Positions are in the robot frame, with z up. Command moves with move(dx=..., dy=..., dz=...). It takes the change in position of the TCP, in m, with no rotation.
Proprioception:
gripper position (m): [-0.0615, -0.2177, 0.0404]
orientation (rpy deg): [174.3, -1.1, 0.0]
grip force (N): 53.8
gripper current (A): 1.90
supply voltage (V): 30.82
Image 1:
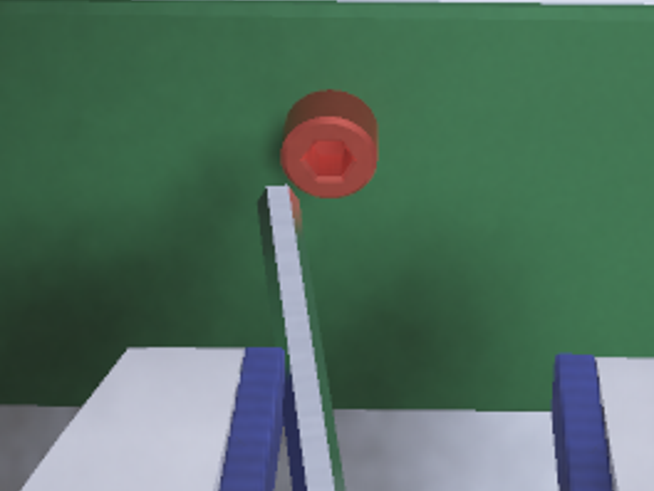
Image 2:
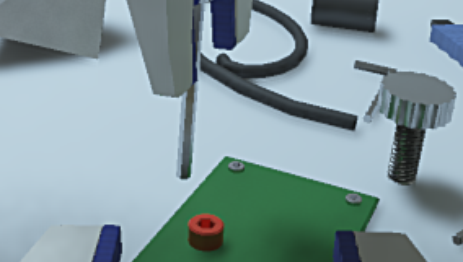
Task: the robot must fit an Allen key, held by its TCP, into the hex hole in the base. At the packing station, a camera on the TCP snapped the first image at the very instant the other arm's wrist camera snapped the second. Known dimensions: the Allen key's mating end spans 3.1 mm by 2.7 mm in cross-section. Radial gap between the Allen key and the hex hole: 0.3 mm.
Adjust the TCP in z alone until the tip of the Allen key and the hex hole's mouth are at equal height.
move(dx=0.0000, dy=0.0000, dz=-0.0123)
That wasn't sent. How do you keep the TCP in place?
move(dx=0.0000, dy=0.0000, dz=0.0000)
